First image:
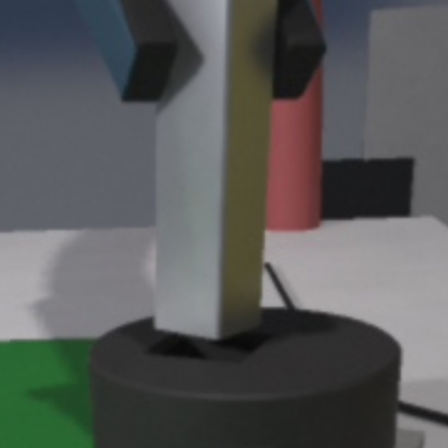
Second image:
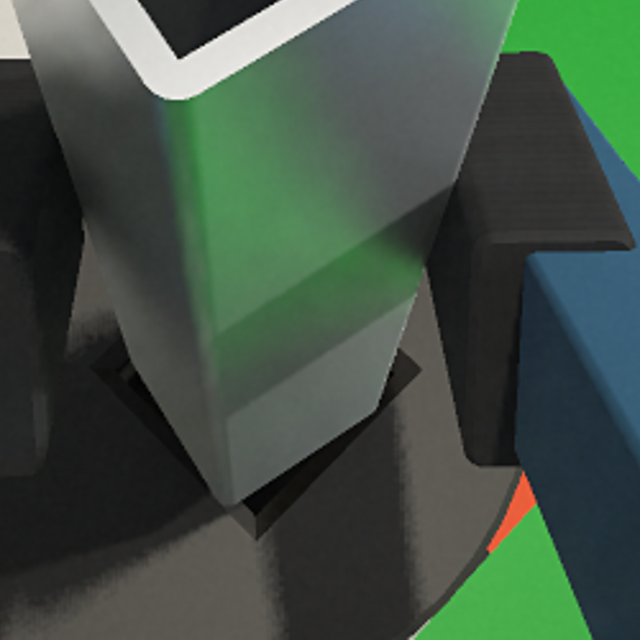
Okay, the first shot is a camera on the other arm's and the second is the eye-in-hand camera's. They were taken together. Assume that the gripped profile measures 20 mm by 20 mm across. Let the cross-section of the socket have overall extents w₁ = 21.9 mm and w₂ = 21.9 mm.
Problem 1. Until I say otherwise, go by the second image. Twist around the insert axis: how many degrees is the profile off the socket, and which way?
12°, clockwise
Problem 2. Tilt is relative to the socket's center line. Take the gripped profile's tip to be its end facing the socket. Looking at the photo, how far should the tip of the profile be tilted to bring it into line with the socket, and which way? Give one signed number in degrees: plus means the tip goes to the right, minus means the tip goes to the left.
-3°
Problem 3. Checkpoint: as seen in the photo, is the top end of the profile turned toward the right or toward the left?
left
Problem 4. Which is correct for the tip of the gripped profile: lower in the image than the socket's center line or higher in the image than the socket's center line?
lower
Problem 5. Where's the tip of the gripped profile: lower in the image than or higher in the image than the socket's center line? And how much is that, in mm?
2.0 mm lower
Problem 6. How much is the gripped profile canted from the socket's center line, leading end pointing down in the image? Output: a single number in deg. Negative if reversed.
-1
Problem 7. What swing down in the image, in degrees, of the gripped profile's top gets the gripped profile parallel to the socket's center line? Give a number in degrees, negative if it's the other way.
-1
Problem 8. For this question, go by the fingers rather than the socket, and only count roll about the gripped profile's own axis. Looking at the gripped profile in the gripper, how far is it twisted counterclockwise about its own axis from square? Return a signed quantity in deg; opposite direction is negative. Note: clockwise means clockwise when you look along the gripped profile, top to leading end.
+32
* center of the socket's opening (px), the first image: (209, 343)
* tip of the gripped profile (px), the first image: (207, 325)
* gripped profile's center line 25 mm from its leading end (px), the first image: (210, 225)
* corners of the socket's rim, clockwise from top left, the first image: (151, 352), (186, 329), (264, 335), (234, 360)
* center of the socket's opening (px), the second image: (256, 368)
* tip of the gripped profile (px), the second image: (253, 378)
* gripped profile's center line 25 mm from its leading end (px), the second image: (252, 324)
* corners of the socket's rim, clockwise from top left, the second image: (114, 366), (256, 232), (397, 369), (256, 514)
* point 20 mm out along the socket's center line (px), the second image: (265, 323)
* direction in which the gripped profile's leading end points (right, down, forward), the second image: [-0.01, 0.39, 0.92]
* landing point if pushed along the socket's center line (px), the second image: (251, 386)
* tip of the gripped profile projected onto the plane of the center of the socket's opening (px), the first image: (207, 341)
